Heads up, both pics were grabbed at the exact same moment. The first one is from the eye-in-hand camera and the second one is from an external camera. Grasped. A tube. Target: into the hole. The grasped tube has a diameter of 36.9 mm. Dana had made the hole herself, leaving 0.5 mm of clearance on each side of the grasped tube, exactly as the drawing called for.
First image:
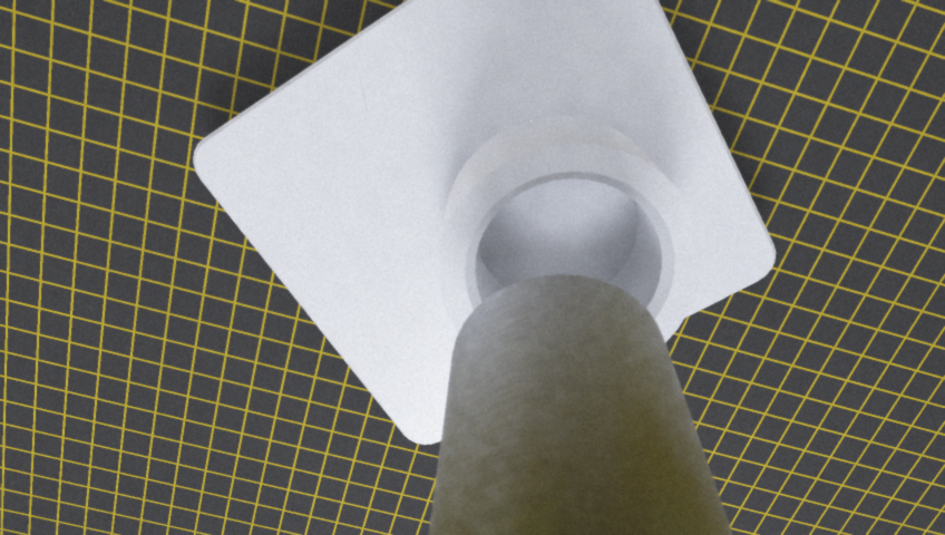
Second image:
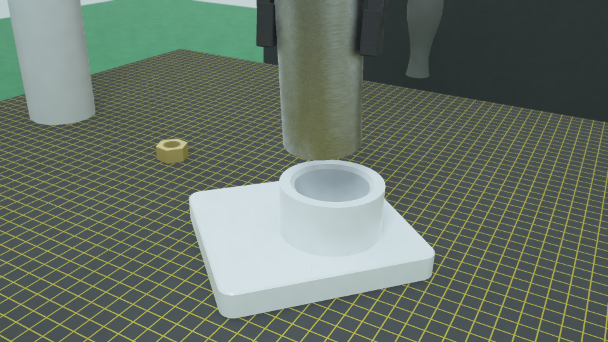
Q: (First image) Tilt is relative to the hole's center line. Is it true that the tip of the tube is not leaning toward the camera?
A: No
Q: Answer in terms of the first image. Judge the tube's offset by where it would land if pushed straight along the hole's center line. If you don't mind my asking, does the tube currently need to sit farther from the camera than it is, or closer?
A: closer
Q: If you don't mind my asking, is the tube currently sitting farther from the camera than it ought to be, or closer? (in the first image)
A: farther
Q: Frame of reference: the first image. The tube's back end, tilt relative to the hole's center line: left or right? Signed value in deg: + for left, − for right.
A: 3.5
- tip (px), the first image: (557, 367)
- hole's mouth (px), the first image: (569, 273)
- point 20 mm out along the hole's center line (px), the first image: (583, 319)
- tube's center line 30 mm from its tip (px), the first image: (571, 503)
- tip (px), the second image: (322, 141)
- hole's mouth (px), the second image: (332, 181)
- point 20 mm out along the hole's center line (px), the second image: (333, 144)
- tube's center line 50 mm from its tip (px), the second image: (320, 36)
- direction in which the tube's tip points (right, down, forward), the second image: [0.04, 0.87, 0.50]
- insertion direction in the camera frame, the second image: [-0.02, 0.90, 0.43]
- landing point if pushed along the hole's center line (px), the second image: (320, 187)
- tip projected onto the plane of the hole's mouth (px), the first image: (545, 305)
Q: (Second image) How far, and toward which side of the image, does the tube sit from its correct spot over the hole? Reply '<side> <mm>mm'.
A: left 5.6mm
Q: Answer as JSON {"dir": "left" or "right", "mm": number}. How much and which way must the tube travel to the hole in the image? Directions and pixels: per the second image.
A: {"dir": "right", "mm": 5.6}
